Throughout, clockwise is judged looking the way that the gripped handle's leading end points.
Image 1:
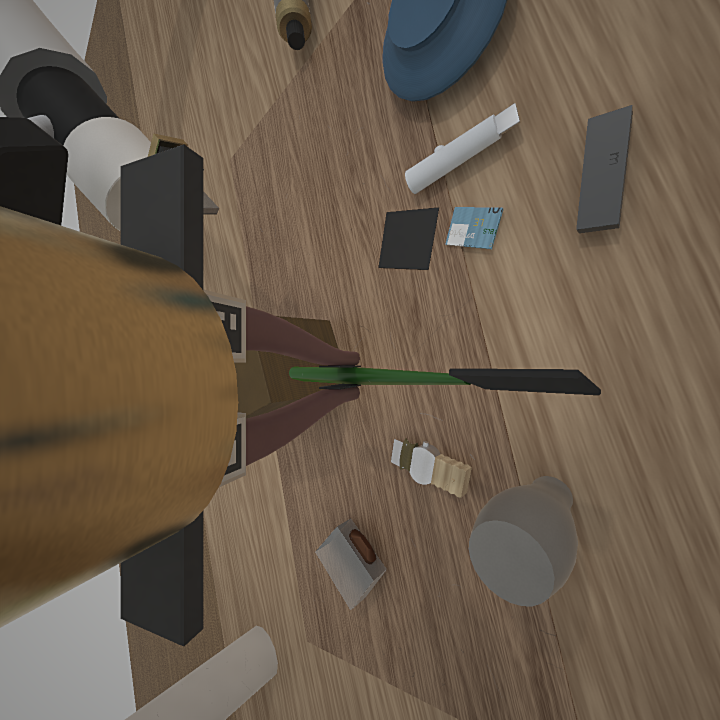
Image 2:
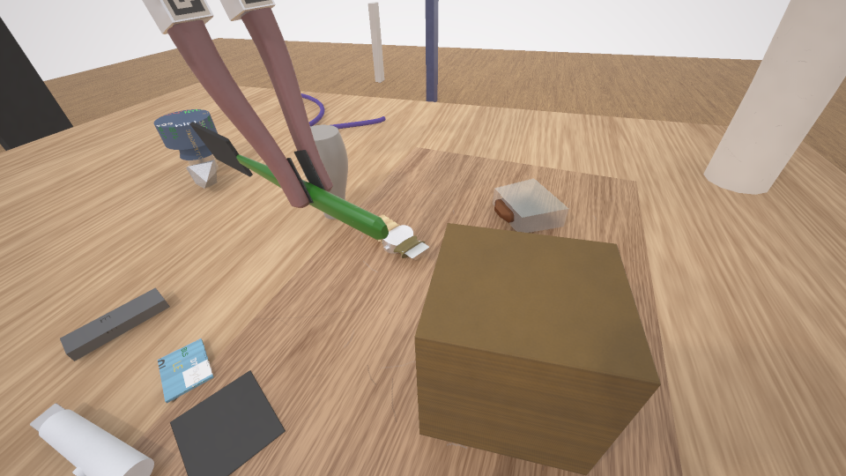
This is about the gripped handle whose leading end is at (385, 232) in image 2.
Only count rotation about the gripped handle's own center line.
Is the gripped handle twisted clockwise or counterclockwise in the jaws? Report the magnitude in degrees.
clockwise, 13 degrees

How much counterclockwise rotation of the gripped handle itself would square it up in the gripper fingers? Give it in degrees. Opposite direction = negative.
13
